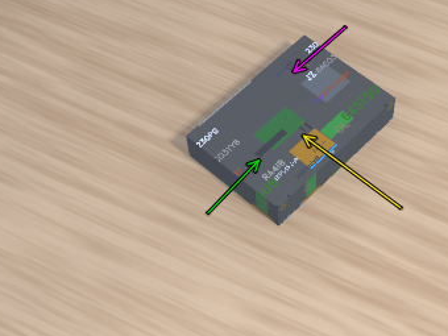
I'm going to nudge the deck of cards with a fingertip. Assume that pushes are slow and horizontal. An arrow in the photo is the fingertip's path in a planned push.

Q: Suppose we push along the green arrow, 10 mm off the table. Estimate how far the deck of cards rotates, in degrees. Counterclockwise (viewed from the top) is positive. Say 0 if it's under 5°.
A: 0
